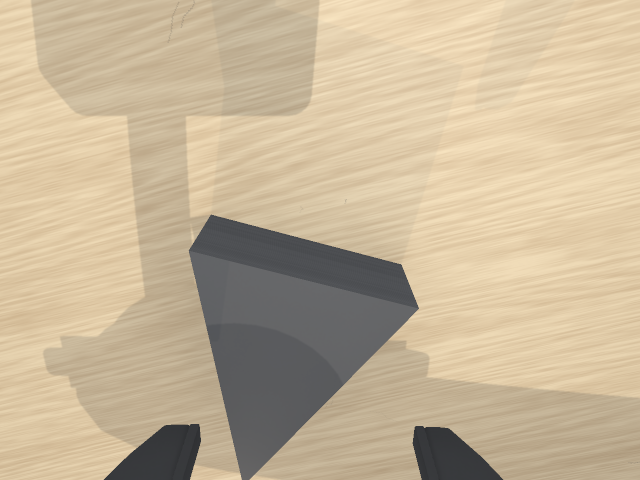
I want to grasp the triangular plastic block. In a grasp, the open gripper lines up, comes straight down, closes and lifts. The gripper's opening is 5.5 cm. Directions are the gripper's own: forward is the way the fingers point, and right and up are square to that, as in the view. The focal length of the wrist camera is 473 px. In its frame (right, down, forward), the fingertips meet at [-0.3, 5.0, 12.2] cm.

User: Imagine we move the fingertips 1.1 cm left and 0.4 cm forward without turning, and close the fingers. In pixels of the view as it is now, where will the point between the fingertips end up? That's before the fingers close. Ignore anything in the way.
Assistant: [266, 421]

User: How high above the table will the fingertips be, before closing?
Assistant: 3.4 cm

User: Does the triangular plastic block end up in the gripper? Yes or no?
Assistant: No
